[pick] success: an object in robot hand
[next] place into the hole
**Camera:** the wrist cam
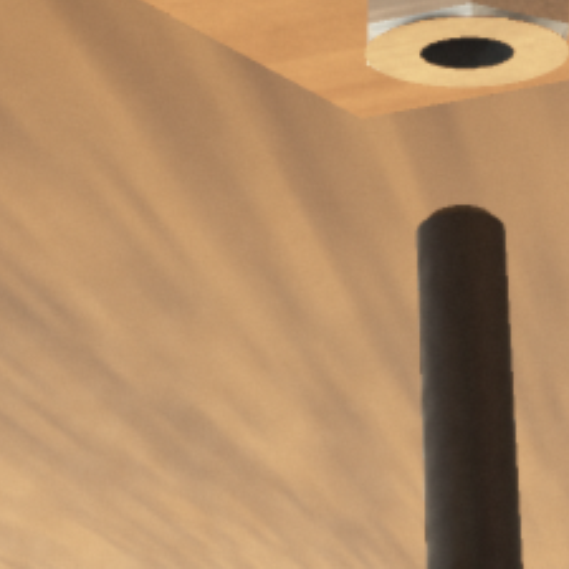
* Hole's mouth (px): (467, 52)
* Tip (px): (460, 218)
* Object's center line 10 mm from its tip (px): (469, 434)
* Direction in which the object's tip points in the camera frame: [-0.05, -0.82, 0.56]
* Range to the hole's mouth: 11.1 cm
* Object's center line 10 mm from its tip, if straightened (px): (462, 444)
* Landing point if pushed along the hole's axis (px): (458, 56)
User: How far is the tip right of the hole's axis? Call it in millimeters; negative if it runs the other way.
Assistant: -0.4
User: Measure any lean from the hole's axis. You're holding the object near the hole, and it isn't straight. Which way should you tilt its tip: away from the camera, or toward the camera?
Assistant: toward
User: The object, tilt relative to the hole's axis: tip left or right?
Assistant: Left
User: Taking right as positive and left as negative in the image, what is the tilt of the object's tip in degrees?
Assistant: -1.6°
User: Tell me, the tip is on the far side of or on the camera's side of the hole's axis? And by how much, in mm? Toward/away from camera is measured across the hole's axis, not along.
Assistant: 0.5 mm to the far side
